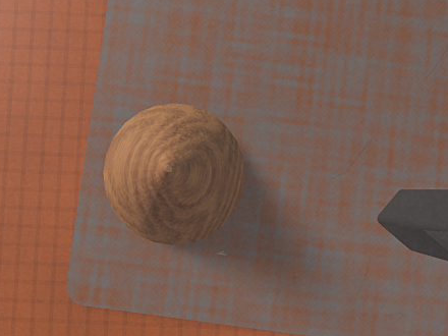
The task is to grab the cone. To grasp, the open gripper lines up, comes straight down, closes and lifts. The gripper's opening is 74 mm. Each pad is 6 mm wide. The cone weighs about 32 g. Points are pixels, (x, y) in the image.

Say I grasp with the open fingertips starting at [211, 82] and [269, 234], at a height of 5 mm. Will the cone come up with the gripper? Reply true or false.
false
